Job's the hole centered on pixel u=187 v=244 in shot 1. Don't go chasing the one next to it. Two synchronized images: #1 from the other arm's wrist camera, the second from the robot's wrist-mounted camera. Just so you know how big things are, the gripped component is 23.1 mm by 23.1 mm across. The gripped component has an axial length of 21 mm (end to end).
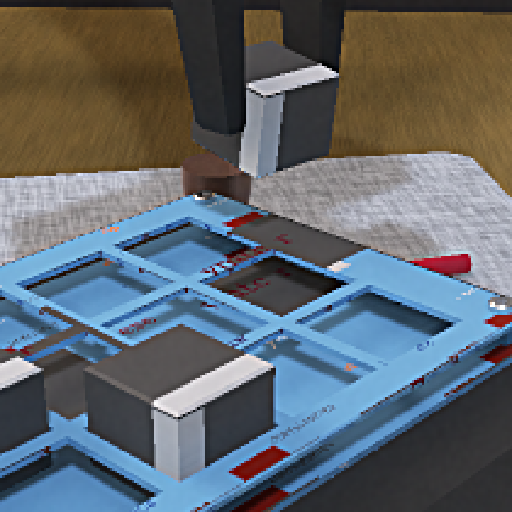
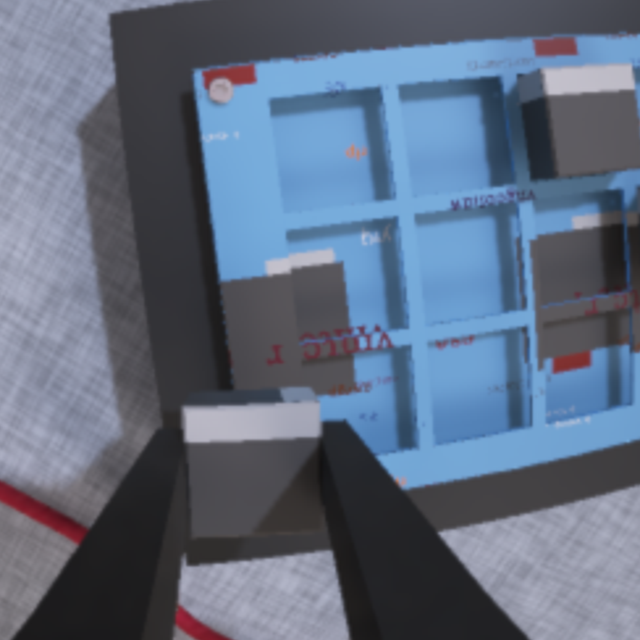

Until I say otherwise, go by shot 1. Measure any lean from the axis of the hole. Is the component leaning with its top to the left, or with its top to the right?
Top to the right
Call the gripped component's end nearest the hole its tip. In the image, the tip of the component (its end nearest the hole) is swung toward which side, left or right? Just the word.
left
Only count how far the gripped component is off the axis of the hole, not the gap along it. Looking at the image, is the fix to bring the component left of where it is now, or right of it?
The fix is to bring it left.
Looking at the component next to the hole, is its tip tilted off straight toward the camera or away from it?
Its tip is tilted off away from the camera.
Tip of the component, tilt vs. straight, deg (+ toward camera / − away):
-6°
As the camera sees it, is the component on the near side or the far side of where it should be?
the far side
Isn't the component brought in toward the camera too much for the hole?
No
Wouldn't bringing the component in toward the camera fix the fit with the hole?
Yes
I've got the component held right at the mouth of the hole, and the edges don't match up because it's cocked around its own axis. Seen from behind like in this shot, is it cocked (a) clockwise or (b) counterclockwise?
a
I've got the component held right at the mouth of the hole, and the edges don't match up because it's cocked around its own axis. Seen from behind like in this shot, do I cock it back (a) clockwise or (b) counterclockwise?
b
